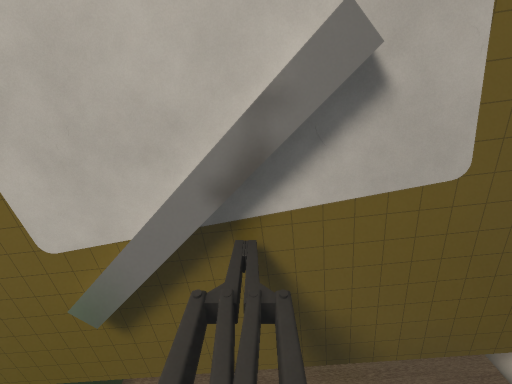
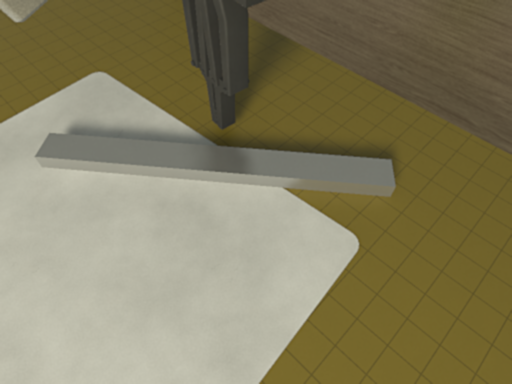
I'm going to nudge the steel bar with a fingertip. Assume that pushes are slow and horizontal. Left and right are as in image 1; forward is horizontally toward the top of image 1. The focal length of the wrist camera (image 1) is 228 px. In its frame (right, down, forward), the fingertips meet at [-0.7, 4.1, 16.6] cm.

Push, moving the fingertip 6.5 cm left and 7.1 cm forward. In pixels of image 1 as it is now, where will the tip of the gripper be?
[138, 151]

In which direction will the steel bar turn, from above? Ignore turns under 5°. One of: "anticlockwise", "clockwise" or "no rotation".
anticlockwise

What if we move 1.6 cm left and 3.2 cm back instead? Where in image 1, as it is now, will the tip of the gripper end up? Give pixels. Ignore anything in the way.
[226, 282]

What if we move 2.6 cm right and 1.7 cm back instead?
[281, 268]
